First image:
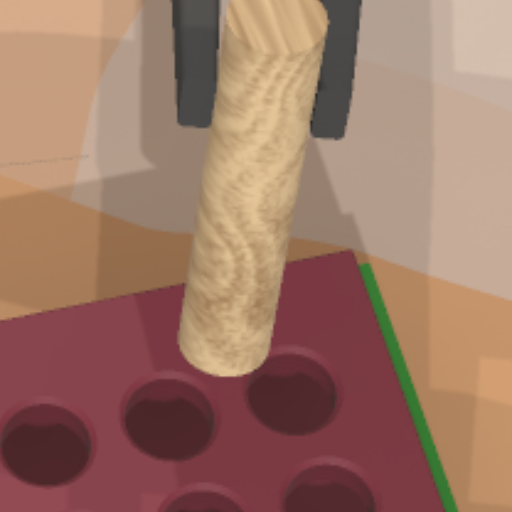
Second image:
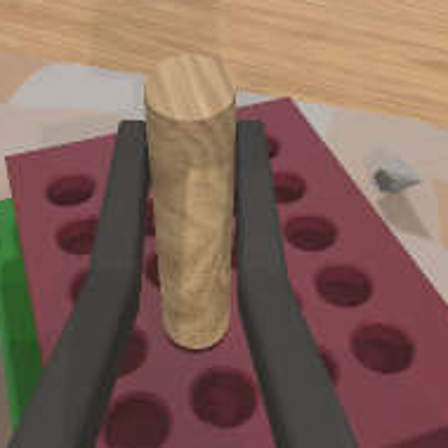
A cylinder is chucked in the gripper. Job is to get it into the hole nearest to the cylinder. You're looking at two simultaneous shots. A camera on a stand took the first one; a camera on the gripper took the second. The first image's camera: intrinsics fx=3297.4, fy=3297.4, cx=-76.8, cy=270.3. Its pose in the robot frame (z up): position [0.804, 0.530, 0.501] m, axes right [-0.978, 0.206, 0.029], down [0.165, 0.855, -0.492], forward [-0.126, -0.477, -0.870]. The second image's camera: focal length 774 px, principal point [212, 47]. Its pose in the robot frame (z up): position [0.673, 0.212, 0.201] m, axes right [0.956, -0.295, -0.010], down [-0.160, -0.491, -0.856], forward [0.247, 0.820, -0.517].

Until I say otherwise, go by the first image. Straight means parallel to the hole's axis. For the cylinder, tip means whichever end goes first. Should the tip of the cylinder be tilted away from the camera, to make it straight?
Yes

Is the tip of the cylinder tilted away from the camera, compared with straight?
No

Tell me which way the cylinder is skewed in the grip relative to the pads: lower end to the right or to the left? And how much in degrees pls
0.0°

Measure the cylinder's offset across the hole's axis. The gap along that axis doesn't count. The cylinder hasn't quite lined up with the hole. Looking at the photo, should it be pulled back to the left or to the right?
It should be pulled back to the left.

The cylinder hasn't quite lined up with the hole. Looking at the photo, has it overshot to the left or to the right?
It has overshot to the right.
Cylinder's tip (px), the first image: [223, 341]
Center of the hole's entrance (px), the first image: [170, 415]
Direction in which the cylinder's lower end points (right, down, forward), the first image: [-0.04, 0.66, 0.75]
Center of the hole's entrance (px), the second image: [223, 396]
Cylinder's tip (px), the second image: [196, 316]
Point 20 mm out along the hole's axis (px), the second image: [223, 336]
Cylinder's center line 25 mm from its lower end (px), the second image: [194, 248]
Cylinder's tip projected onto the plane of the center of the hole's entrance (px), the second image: [198, 395]
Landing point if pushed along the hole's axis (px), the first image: [205, 420]
